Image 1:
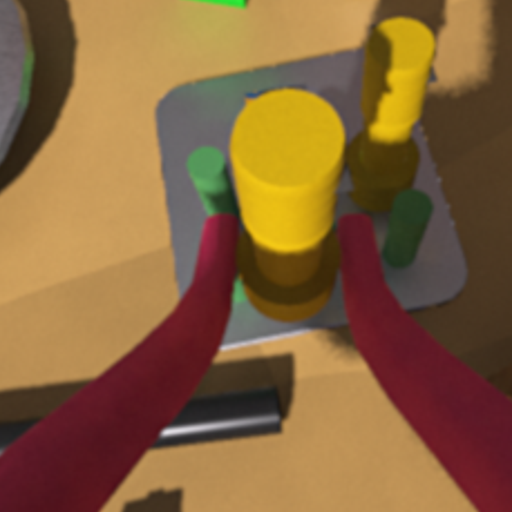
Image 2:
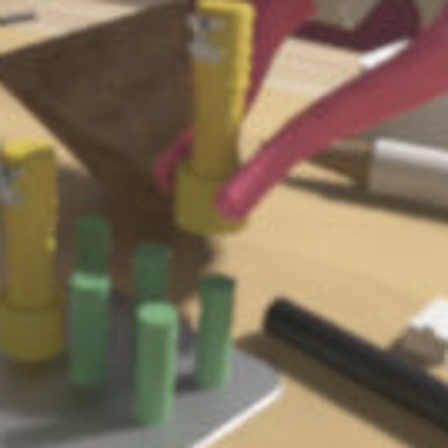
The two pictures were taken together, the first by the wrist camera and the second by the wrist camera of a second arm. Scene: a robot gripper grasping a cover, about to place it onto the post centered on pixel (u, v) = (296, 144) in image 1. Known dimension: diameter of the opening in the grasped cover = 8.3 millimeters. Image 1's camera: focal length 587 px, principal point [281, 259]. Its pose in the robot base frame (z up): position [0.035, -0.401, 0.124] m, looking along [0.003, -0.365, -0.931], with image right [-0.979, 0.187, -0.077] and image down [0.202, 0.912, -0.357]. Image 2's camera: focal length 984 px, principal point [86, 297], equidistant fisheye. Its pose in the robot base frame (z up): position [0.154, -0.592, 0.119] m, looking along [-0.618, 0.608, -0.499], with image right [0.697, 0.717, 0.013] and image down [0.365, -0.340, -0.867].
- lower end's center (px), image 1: [288, 277]
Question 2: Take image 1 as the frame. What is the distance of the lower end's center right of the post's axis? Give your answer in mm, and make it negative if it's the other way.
-4.9
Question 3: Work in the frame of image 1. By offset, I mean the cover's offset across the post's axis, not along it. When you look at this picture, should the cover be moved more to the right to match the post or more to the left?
right
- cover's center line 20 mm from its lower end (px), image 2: [217, 134]
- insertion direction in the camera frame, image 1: [0.08, 0.36, 0.93]
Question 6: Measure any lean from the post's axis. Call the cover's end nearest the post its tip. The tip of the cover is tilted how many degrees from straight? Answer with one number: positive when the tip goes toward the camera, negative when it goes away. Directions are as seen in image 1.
-3°
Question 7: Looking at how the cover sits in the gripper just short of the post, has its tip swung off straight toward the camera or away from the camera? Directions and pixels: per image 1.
Its tip has swung 3° away from the camera.
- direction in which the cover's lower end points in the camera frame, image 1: [0.01, 0.32, 0.95]
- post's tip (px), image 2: [90, 279]
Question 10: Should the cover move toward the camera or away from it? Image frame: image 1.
away
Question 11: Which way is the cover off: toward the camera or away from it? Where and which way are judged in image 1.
Toward the camera, 30.6 mm.
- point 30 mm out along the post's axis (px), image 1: [286, 40]
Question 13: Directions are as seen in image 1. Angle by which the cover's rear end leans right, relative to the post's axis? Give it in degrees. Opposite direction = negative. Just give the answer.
3
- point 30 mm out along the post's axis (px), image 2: [92, 143]
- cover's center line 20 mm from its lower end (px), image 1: [288, 237]
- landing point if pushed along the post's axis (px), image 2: [209, 246]
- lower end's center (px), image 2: [211, 222]
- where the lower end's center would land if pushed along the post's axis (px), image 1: [290, 287]
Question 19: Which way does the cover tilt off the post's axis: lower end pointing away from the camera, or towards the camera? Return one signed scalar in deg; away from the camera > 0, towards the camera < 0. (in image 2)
-5
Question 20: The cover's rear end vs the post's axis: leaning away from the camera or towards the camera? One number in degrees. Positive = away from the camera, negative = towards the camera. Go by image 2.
5
